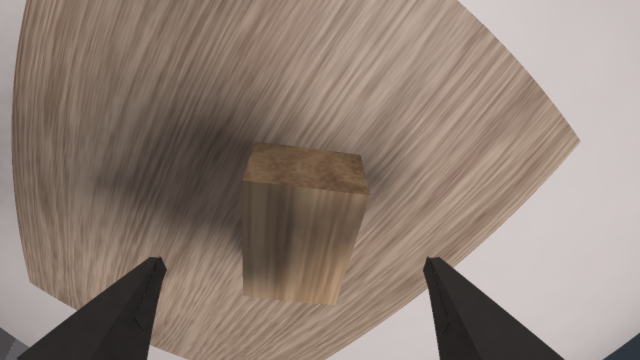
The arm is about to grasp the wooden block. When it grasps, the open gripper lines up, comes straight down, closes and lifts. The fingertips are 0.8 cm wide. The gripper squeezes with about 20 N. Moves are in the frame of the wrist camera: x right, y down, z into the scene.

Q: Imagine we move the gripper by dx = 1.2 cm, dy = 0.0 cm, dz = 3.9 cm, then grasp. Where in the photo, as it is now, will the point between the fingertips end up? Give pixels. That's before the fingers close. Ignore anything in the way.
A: (323, 246)

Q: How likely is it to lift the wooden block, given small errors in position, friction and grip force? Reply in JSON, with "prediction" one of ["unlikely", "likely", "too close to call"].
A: {"prediction": "likely"}

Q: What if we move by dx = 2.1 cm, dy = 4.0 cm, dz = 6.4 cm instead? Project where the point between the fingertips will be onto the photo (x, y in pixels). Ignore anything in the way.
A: (337, 304)

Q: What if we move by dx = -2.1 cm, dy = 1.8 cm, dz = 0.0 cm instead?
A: (235, 311)
